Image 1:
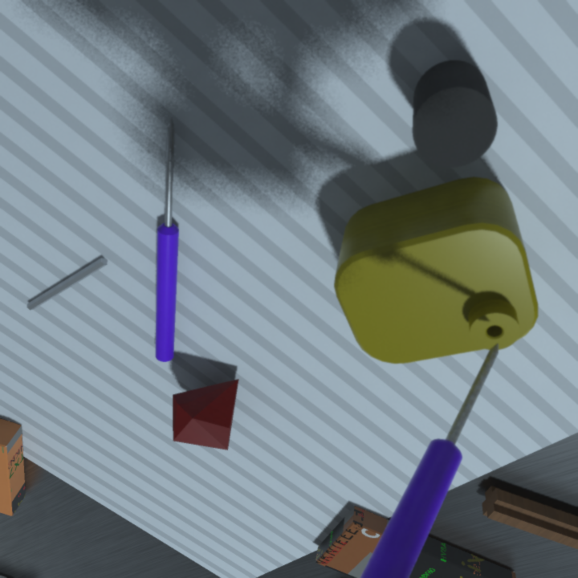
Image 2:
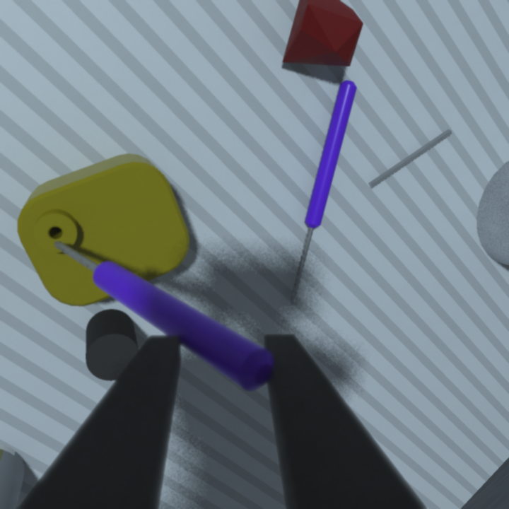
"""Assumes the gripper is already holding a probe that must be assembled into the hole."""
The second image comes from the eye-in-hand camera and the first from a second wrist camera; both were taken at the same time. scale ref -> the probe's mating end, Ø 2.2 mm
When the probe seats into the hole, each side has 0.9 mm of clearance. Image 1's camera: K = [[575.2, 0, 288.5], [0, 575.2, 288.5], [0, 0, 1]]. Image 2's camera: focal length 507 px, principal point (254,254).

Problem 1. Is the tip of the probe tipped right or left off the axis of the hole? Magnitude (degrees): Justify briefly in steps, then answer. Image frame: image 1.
Tip at (497,343)
50 mm back along its center line: (425,492)
If it were straight, that would be at (526,518)
The difference has a component of 96.4 px left
At about 5.44 px/mm, that's 96.4 / 5.44 = 17.7 mm
Its back end leans asin(17.7 / 50) = 21° that way, so its tip points right
=> Right, 21°
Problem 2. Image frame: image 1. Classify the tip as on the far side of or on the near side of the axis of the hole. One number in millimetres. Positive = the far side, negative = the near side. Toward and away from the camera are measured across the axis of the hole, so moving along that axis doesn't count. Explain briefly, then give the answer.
Image 1: tip at (497,343), hole at (494,332)
Image 2: tip at (54,242), hole at (55,233)
Let g be the gap along the axis, d the offset away from image 1's camera, and s the offset to the right in image 1
s ≈ 0.3 mm
In image 1 it looks 3.0 mm out along the axis: 0.64 g + 0.77 d = 3.0
In image 2 it looks 2.7 mm out along the axis: 0.25 g - 0.82 d + 0.51 s = 2.7
Solving: g = 6.2 mm, d = -1.2 mm
=> -1.2
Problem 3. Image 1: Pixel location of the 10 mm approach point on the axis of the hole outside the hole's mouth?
(498,357)
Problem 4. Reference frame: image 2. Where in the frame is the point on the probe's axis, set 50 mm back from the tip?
(127,288)
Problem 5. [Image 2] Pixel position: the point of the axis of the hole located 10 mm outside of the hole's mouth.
(53,241)
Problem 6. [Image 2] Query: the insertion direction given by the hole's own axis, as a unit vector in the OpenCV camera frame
[-0.30, -0.28, 0.91]
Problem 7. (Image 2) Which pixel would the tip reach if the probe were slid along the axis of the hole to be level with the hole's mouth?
(56,237)
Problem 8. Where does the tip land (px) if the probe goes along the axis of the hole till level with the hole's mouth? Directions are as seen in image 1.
(495,328)
